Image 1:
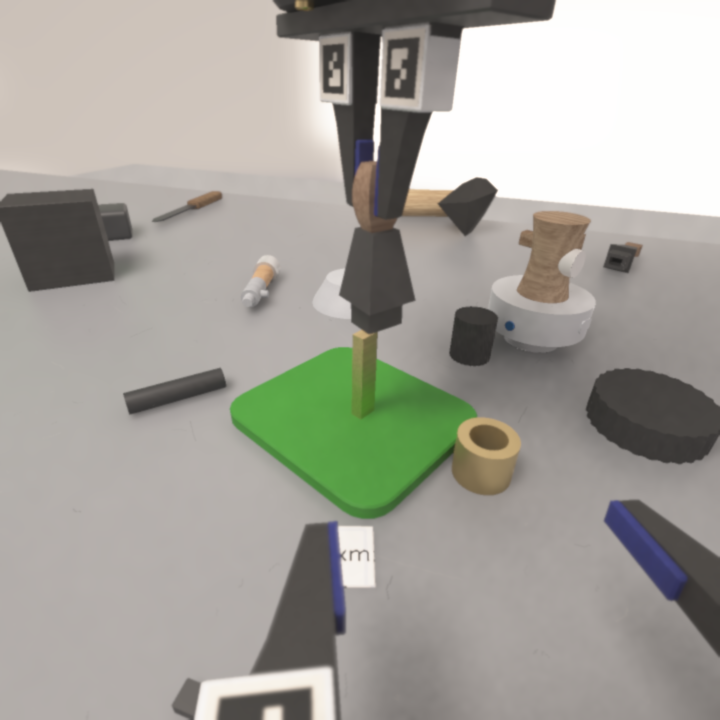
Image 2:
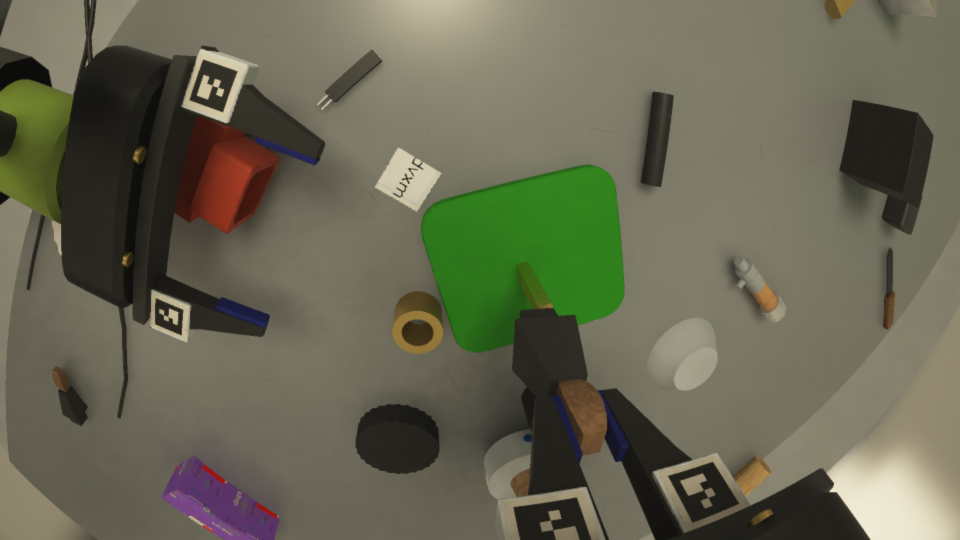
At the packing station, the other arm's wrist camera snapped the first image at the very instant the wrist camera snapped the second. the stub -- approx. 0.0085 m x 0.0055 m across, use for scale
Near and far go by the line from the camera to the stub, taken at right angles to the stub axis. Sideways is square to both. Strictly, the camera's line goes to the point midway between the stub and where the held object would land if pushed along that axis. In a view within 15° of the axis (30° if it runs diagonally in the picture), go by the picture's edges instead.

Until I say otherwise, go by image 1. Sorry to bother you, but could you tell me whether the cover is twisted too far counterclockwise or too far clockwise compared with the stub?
Clockwise
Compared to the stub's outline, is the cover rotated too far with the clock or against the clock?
with
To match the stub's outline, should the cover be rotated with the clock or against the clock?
against
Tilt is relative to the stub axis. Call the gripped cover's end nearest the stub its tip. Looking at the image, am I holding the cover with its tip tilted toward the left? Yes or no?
No
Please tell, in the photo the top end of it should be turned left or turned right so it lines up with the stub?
right
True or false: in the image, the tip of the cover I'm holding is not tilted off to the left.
True
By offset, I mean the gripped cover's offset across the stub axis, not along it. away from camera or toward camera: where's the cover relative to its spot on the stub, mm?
toward camera, 4.0 mm
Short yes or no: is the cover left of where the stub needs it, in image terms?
No
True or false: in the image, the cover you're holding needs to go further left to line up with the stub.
True
